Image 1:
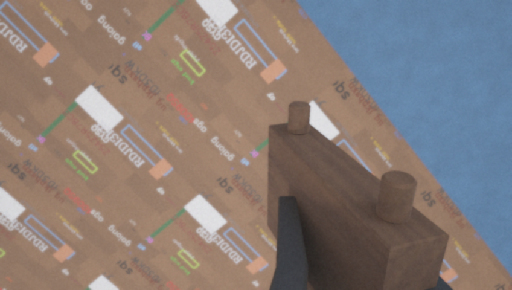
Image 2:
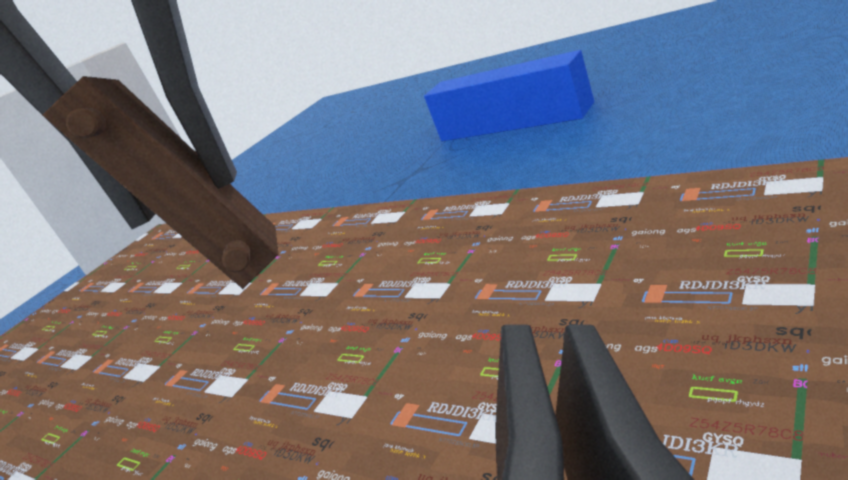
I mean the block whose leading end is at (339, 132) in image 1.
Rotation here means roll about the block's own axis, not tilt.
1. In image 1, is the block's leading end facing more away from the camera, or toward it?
toward

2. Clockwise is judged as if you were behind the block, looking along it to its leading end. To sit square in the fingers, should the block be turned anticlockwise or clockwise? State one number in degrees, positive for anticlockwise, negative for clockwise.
19

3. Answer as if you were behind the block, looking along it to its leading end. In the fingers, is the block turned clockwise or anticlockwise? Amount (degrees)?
19 deg clockwise

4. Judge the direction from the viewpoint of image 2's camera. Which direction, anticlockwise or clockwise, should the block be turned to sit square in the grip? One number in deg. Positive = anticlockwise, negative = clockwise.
-19

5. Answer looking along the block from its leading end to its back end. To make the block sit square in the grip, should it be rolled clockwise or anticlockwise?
clockwise
